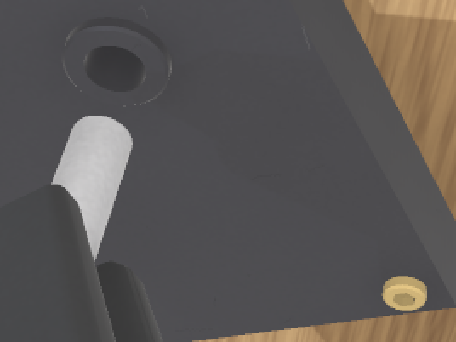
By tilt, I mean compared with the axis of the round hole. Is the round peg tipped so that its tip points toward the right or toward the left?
Its tip points toward the right.

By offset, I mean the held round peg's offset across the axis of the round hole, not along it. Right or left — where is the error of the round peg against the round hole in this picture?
Right

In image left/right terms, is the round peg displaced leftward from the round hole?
No

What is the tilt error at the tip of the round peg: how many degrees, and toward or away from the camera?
4° away from the camera
